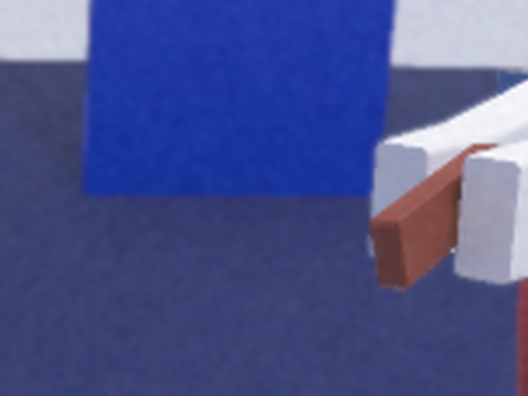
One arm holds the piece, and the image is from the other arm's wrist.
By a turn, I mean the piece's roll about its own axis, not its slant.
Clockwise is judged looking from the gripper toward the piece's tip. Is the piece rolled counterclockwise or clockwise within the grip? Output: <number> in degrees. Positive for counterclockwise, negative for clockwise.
-7.5

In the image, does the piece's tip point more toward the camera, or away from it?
toward
